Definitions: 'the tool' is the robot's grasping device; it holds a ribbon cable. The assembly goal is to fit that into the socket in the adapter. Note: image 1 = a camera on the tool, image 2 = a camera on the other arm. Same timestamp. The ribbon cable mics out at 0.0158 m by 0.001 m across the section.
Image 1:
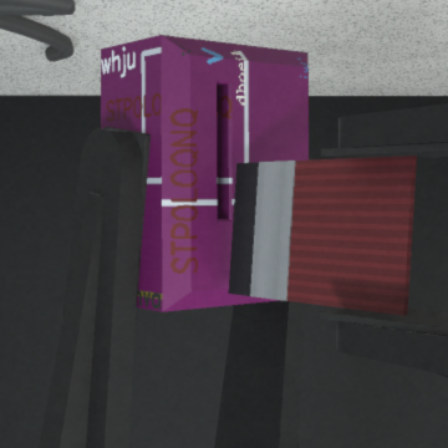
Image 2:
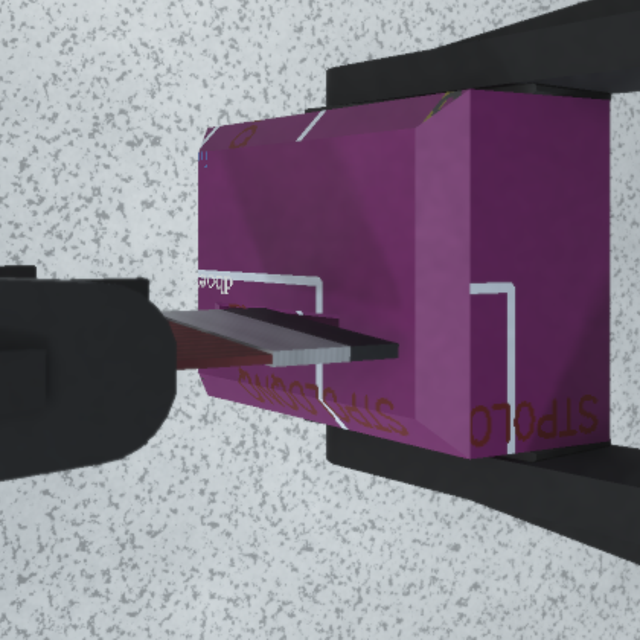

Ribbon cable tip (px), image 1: (235, 228)
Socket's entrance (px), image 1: (224, 151)
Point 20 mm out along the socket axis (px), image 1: (345, 143)
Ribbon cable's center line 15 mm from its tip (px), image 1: (325, 232)
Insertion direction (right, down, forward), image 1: [-0.60, -0.01, 0.80]
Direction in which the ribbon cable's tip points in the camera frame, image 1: [-0.60, -0.01, 0.80]
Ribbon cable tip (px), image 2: (325, 330)
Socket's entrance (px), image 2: (271, 323)
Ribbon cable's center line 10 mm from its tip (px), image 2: (206, 337)
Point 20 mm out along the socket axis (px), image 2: (39, 334)
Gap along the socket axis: 1.8 mm
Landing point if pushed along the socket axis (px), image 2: (345, 329)
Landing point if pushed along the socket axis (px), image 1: (226, 228)

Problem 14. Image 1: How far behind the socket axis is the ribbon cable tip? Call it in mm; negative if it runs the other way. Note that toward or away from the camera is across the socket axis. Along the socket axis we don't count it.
0.1

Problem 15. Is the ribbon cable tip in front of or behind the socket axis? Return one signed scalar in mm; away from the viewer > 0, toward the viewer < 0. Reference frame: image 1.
0.1

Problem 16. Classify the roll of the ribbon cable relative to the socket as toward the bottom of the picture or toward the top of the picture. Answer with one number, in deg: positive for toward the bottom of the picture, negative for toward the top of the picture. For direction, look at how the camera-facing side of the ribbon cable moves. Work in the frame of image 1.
-5

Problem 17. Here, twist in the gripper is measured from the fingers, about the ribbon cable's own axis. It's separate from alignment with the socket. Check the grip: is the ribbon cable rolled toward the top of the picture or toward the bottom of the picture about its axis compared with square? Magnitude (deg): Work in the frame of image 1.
4° up

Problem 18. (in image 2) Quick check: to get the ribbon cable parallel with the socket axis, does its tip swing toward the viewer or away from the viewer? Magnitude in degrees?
0°
